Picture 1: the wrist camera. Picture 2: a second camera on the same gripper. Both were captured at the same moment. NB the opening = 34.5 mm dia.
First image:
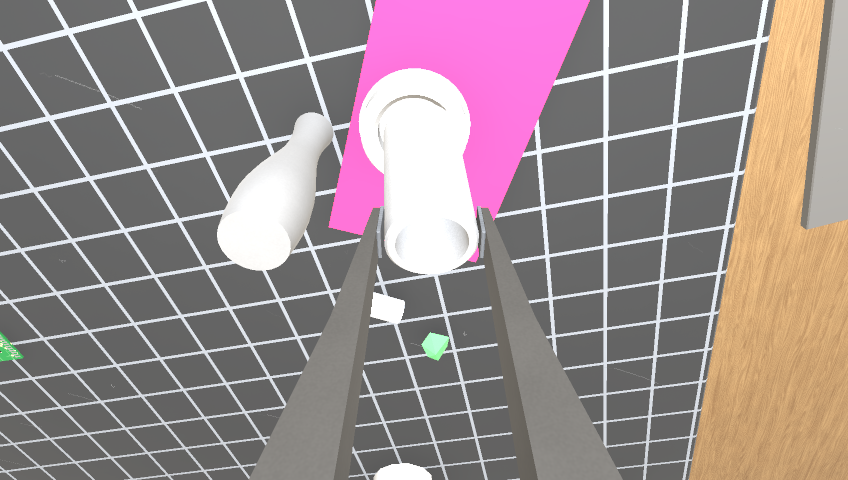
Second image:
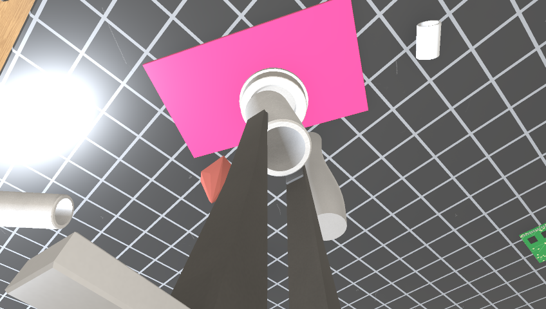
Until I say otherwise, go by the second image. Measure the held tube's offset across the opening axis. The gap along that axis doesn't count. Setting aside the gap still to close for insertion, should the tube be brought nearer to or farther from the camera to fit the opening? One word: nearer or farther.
farther

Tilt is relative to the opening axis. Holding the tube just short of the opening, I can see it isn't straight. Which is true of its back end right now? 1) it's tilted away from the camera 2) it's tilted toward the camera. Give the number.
2

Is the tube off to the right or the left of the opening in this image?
The left

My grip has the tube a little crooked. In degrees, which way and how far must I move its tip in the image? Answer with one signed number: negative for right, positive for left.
-7°

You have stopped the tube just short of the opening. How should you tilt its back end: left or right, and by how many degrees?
Left, 7°
